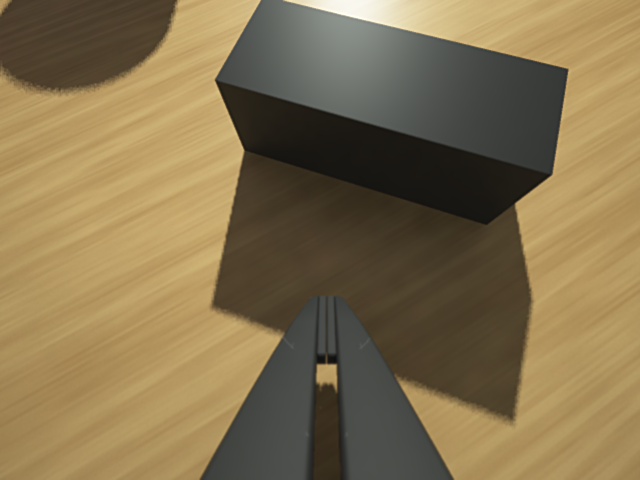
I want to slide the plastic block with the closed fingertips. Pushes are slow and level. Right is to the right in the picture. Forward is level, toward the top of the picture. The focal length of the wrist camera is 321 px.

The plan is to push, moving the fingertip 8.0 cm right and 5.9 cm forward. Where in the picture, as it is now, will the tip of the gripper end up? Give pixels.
(530, 148)

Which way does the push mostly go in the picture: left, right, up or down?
right

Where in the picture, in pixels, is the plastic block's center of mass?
(380, 116)

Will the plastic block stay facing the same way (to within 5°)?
No.

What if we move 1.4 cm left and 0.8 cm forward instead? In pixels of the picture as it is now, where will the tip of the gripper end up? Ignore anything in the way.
(285, 275)
